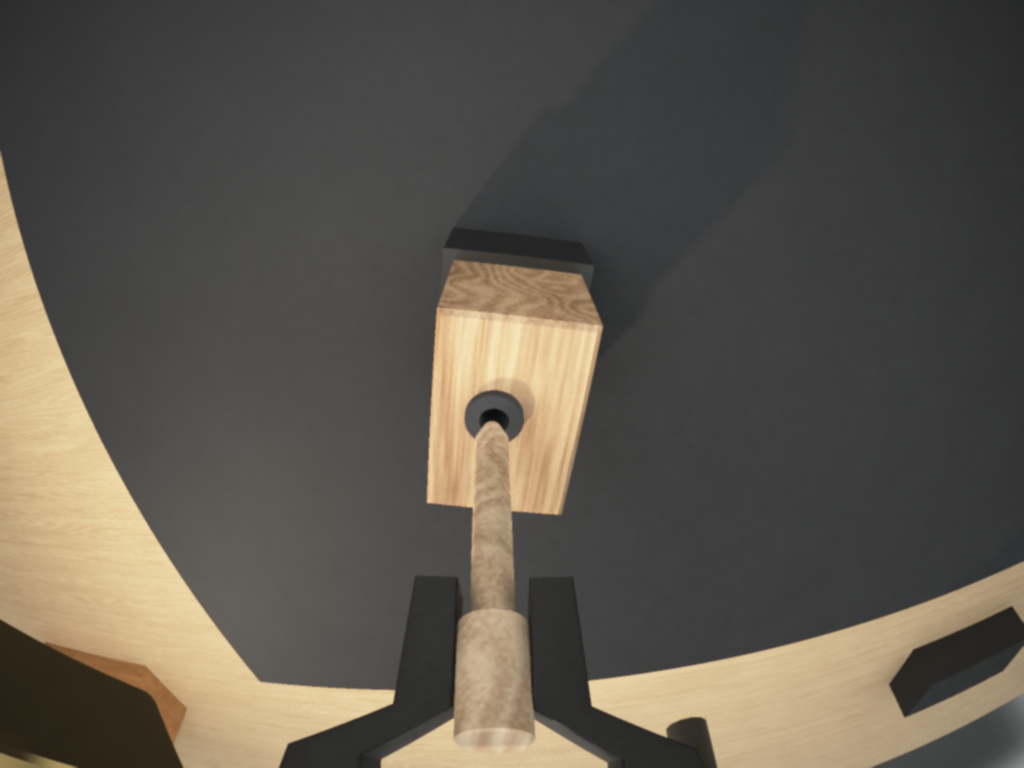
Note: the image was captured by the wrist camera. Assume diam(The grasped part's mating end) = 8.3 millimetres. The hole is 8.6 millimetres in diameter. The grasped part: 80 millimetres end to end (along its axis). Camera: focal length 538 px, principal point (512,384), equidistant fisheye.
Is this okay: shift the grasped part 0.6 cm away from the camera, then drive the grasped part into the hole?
Not yet. Swing the grasped part's back end 5 degrees toward the camera, pivoting on its leading end. Then make that move, and push it straight in.
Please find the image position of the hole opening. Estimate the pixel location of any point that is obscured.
(494,421)
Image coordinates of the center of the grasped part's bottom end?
(491,428)
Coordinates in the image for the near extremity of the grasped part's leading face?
(492,421)
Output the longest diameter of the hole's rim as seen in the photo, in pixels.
30 px
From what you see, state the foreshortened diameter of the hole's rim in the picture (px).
25 px
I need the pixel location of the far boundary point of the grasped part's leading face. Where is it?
(491,434)
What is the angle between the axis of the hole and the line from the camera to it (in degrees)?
33 degrees
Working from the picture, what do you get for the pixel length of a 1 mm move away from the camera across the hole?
3.0
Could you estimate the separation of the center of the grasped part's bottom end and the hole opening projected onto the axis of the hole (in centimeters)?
1.3 cm
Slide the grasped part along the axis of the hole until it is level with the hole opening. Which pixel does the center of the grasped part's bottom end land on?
(493,402)
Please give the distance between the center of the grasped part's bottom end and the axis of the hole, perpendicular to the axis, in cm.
0.6 cm
